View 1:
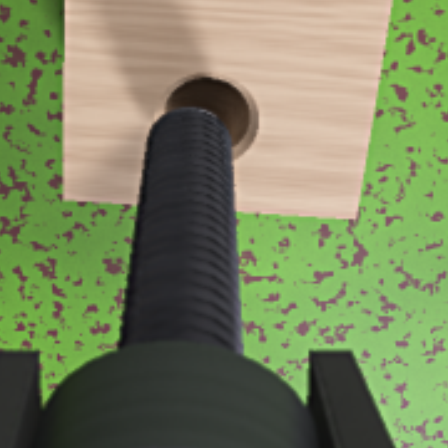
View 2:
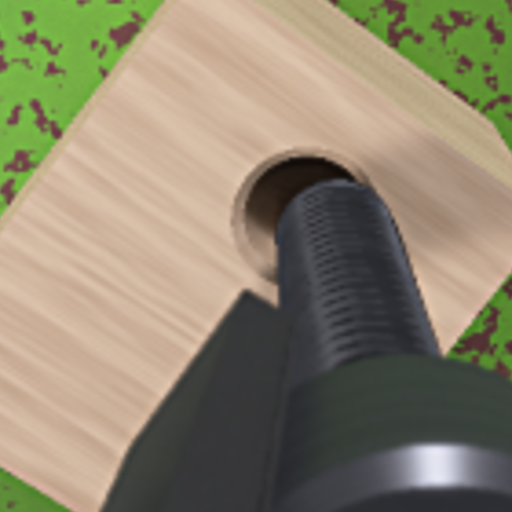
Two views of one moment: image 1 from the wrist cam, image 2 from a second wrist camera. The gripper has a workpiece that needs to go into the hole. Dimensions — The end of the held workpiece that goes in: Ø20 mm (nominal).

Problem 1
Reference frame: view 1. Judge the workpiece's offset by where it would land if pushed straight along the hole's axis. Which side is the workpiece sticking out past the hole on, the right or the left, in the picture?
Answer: left
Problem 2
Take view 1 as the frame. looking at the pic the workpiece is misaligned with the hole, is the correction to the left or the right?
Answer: to the right
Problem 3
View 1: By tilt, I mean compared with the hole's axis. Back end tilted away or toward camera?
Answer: away
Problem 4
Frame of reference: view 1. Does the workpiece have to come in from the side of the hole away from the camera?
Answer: Yes
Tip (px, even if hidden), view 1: (188, 143)
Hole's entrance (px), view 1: (206, 121)
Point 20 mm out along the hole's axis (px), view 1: (207, 163)
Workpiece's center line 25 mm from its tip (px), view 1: (186, 206)
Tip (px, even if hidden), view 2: (336, 237)
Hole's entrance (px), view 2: (306, 219)
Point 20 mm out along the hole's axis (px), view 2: (309, 268)
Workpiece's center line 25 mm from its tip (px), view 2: (349, 299)
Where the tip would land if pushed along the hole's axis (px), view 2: (334, 221)
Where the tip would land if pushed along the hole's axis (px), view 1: (189, 129)
